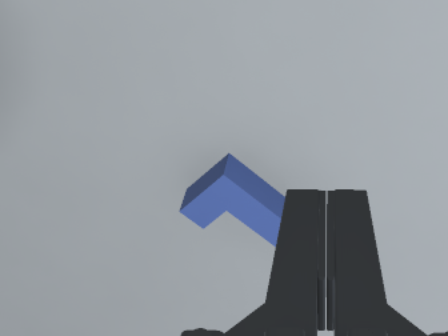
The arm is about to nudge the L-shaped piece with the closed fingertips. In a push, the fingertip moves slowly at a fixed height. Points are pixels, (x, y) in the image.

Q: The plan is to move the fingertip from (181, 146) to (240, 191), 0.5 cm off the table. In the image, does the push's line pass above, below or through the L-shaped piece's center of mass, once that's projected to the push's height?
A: Through it

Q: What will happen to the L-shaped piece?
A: It slides along with almost no turn.
